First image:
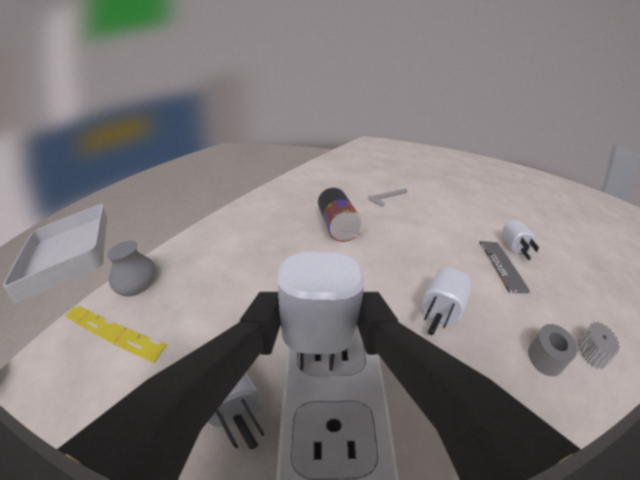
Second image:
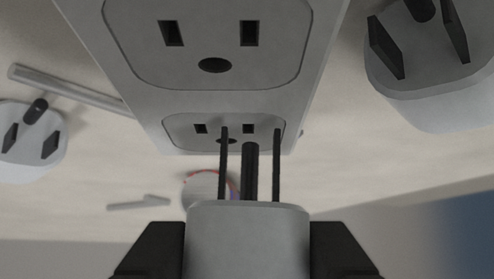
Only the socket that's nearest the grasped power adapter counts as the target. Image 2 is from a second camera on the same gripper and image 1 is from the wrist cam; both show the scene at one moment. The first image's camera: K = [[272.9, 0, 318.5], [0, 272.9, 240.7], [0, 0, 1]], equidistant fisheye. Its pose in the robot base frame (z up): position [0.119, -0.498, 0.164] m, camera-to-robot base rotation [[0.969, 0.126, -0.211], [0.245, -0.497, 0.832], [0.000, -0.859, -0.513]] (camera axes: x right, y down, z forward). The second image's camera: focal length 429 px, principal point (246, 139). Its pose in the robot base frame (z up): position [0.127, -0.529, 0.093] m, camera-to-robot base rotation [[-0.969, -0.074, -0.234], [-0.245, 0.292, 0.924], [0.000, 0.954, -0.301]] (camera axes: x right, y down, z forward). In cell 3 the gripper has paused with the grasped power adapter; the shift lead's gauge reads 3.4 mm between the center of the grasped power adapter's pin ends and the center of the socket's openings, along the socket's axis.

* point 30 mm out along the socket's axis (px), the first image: (333, 302)
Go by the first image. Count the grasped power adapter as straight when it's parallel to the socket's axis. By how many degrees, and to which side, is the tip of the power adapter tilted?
2° to the left
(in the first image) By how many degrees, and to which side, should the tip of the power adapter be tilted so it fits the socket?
2° to the right
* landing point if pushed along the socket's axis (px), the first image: (316, 360)
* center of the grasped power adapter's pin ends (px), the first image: (316, 356)
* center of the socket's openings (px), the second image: (225, 134)
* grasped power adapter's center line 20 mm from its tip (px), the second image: (247, 214)
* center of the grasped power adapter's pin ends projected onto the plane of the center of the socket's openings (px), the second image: (250, 124)
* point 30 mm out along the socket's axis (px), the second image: (223, 244)
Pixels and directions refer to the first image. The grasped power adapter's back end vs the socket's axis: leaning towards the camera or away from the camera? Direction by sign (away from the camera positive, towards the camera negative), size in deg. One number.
0
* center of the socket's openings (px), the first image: (331, 346)
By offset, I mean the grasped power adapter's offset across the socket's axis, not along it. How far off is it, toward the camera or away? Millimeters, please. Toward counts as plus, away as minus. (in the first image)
+8.7 mm
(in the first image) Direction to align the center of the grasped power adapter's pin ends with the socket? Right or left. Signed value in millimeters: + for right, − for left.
+6.7
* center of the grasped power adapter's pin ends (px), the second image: (250, 137)
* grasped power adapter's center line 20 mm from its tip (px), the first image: (318, 328)
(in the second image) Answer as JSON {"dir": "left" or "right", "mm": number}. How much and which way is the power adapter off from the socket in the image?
{"dir": "right", "mm": 6.8}
